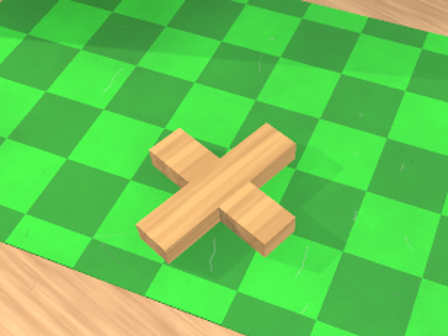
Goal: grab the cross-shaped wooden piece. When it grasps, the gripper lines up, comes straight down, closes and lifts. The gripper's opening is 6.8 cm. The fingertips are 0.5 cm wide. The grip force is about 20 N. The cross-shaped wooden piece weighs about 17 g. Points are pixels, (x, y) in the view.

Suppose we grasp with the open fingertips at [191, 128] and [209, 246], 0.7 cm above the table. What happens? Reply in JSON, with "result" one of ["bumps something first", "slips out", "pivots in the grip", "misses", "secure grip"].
{"result": "secure grip"}
